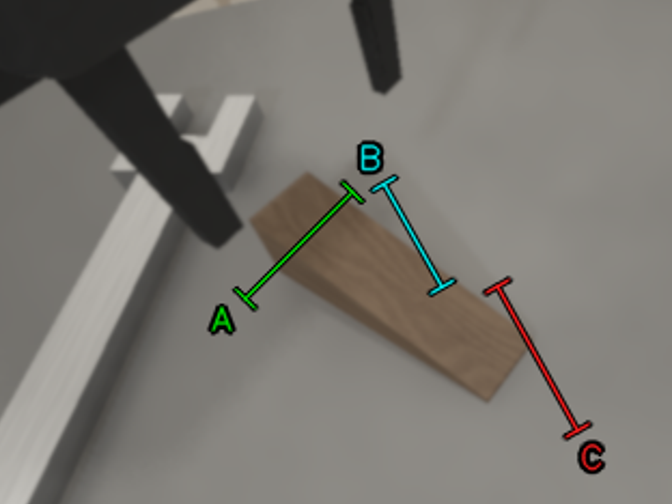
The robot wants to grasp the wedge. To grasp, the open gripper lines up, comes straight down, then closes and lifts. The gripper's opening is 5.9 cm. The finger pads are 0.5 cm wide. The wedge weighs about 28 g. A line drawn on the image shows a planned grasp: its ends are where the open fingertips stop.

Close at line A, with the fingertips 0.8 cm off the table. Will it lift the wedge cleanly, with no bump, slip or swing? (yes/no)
yes
